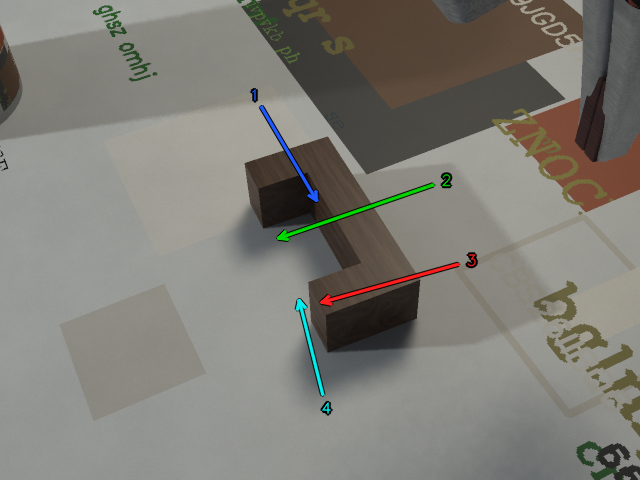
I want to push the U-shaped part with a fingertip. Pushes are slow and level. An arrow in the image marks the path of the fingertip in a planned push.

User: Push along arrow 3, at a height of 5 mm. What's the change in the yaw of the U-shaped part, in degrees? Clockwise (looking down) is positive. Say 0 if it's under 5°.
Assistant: 40
